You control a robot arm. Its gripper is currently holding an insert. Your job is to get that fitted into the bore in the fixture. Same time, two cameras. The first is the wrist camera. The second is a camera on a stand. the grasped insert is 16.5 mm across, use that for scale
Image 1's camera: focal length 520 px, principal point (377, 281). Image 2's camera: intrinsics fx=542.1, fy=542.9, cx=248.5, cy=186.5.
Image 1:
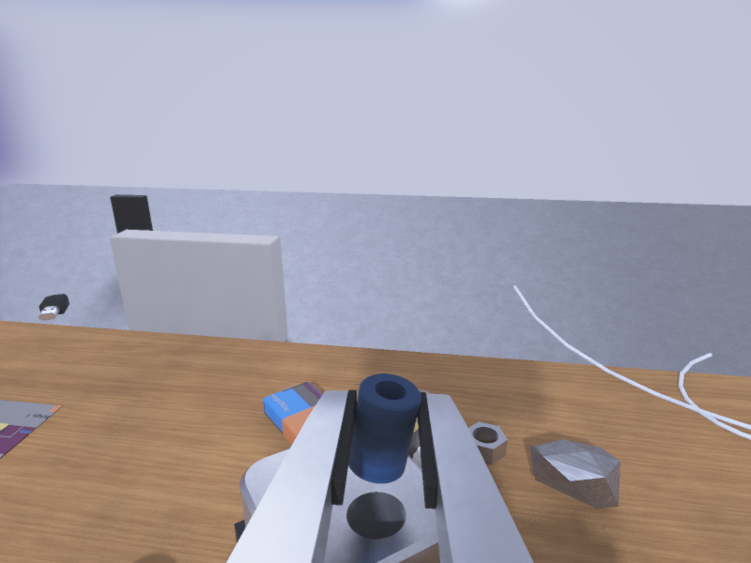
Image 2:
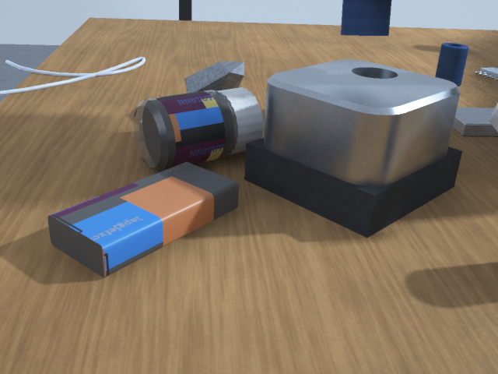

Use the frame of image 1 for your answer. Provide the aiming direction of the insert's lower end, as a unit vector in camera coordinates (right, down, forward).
[-0.16, 0.91, 0.38]

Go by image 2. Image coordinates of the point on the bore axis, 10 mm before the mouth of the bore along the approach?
(378, 44)

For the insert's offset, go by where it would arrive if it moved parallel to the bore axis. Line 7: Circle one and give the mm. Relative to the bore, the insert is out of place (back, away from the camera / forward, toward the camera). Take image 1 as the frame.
Back, away from the camera, 5.9 mm

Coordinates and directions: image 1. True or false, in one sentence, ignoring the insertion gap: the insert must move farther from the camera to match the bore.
False, it must not move farther from the camera.

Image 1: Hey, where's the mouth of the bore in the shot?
(376, 514)

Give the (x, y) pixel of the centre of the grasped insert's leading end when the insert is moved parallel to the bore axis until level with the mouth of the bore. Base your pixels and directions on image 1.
(376, 498)

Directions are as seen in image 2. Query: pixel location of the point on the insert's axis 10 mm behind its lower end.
(366, 5)

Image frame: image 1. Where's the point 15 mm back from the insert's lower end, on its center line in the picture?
(385, 418)

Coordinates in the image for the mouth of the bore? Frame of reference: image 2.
(374, 72)

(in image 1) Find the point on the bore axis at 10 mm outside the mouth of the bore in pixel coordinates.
(376, 486)

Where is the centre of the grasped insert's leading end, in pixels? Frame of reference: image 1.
(376, 461)

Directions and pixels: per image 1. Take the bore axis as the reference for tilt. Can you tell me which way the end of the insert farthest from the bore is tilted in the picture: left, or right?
Right

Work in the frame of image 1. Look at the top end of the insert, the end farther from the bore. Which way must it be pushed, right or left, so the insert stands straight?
Left

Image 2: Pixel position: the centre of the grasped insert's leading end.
(364, 35)

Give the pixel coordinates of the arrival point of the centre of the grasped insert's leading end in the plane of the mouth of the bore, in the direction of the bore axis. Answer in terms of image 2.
(359, 72)

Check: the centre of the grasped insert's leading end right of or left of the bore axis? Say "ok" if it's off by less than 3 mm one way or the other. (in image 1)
ok

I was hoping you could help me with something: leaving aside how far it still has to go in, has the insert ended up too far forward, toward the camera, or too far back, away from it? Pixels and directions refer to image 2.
forward

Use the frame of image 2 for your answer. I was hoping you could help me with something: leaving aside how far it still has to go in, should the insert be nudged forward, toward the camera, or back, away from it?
back

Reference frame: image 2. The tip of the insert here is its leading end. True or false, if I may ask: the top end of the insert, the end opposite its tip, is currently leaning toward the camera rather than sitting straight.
False

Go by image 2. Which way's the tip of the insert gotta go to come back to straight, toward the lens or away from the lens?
Away

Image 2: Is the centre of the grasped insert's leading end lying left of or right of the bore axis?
left
